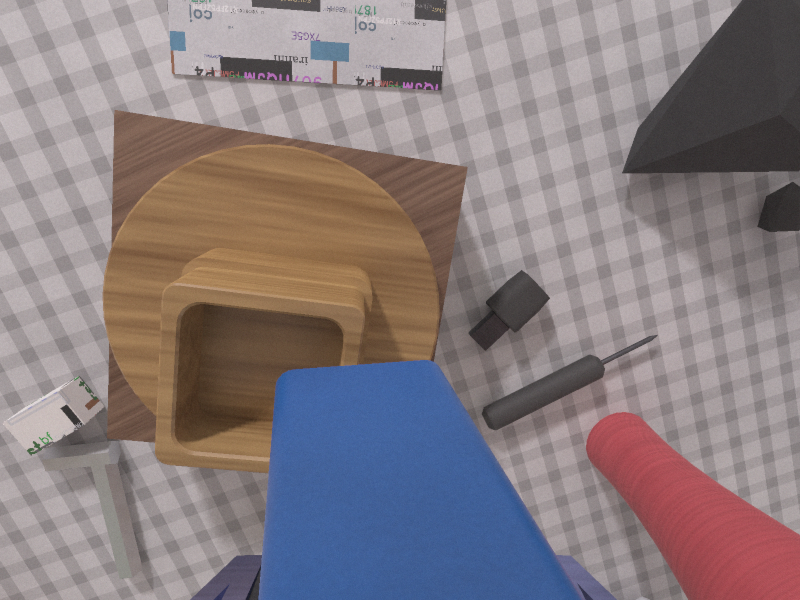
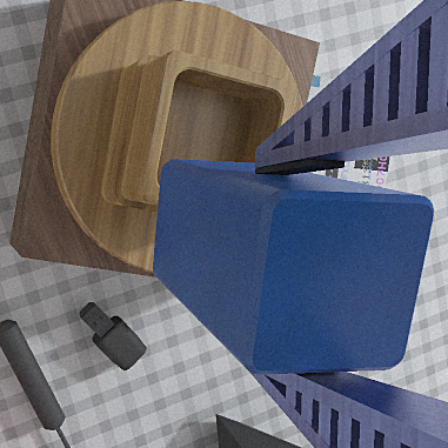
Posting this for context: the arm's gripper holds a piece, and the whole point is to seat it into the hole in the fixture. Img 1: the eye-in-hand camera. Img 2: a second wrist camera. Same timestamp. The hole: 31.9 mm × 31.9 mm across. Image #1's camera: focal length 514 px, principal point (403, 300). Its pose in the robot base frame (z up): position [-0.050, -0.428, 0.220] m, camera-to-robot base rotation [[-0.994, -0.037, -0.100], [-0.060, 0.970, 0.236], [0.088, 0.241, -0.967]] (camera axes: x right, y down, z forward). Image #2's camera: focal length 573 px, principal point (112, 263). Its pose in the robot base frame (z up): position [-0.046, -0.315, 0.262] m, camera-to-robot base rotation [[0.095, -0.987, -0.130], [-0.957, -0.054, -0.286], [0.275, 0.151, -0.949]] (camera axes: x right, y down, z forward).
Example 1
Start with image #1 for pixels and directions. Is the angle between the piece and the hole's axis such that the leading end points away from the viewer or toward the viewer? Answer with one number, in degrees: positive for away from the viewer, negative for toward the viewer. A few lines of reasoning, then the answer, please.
Leading end at (361, 434)
30 mm back along its center line: (387, 555)
If it were straight, that would be at (363, 545)
The difference has a component of 7.8 px away from the viewer
At about 6.48 px/mm, that's 7.8 / 6.48 = 1.2 mm
Its rear end leans asin(1.2 / 30) = 2° that way, so its leading end points toward the viewer
So: -2
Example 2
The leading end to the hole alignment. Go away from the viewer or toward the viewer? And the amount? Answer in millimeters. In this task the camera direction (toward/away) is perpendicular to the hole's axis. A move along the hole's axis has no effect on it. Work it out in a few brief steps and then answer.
Image #1: leading end at (361, 434), hole at (258, 387)
Image #2: leading end at (213, 221), hole at (221, 141)
Let g be the gap along the axis, d the offset away from image #1's camera, and s the offset to the right in image #1
s ≈ 21.5 mm
In image #1 it looks 1.0 mm out along the axis: 0.43 g + 0.88 d - 0.21 s = 1.0
In image #2 it looks -3.5 mm out along the axis: 0.45 g - 0.83 d - 0.33 s = -3.5
Solving: g = 10.3 mm, d = 1.2 mm
So: toward, 1.2 mm
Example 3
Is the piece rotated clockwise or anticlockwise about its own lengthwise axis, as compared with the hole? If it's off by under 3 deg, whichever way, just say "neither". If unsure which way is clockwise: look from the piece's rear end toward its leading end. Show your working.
Across its leading end, its midline runs from (286, 442) to (432, 427)
Matched to the hole, that would run from (286, 432) to (431, 436)
So it's rolled about 9° anticlockwise
So: anticlockwise
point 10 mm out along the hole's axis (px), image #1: (248, 409)
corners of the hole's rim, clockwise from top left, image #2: (178, 65), (285, 94), (261, 210), (154, 189)
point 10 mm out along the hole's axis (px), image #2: (239, 138)
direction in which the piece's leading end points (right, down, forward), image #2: [-0.20, -0.26, 0.94]
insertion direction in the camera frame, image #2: [-0.27, -0.15, 0.95]
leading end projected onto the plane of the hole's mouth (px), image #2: (196, 218)
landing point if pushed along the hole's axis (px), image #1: (360, 410)
